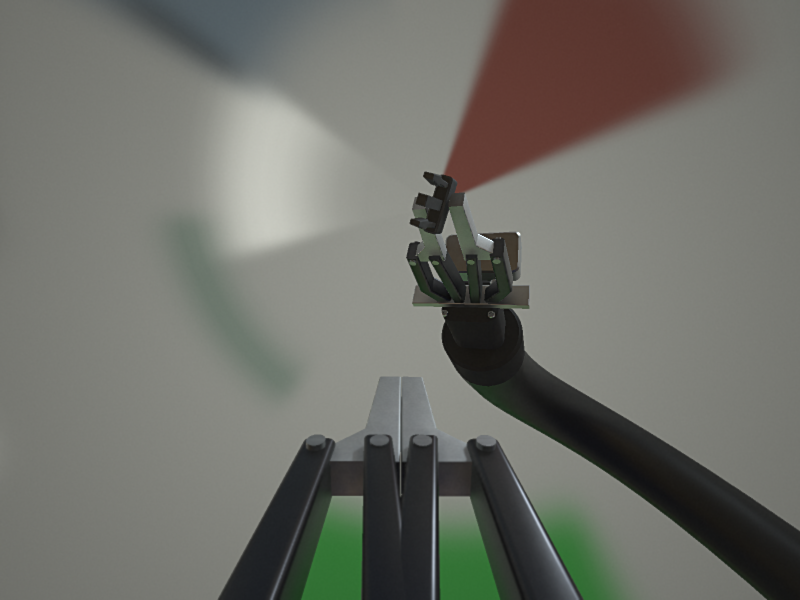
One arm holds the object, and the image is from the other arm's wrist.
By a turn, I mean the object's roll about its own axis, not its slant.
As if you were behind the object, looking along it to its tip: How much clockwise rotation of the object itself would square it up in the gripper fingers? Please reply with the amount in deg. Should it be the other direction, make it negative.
20
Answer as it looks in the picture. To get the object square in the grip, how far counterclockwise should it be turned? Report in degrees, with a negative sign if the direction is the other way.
20
